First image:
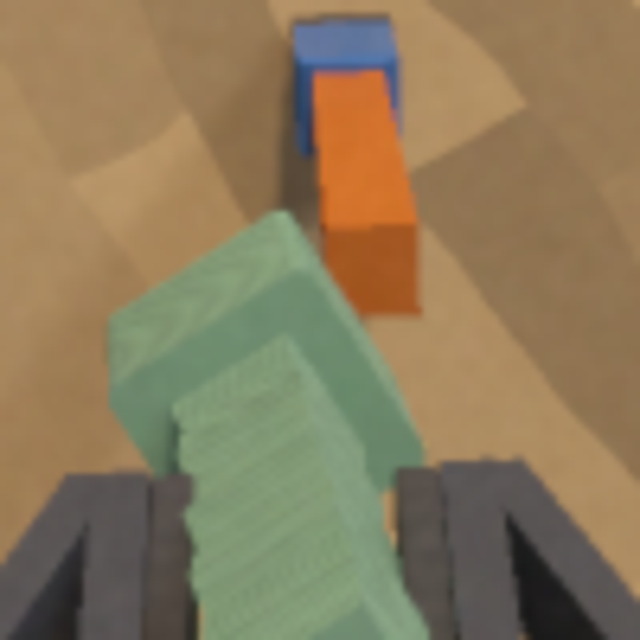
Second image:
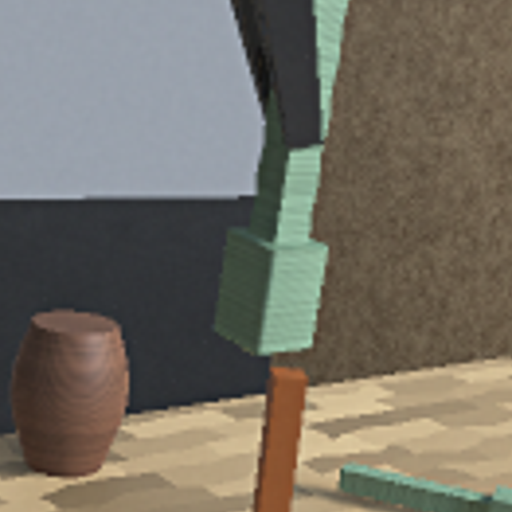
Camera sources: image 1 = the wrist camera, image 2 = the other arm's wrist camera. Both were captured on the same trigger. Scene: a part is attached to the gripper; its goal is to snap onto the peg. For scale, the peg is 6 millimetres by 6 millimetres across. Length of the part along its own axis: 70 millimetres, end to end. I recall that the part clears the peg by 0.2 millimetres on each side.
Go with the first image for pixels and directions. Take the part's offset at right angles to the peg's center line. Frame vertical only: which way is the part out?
Toward the bottom
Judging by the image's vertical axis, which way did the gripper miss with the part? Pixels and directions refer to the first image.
Down
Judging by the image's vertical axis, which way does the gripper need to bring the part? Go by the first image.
Up
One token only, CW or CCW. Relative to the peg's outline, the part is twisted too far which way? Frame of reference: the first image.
CCW
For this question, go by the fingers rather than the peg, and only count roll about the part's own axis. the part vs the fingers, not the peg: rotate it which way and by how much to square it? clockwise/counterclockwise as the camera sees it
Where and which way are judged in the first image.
clockwise, 30.5°
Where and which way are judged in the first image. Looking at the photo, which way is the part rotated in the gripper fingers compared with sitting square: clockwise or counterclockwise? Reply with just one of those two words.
counterclockwise
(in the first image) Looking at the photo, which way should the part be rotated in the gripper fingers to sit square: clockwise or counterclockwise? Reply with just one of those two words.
clockwise
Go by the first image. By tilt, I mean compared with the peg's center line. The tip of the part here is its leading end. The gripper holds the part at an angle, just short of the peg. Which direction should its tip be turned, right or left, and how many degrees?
Right, 3.3 degrees
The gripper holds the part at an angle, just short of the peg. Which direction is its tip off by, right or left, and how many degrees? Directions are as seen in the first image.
Left, 3.3 degrees
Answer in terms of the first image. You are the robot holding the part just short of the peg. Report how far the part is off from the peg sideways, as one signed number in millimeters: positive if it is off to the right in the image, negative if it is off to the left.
-7.8 mm
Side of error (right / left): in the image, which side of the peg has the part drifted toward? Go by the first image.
Left
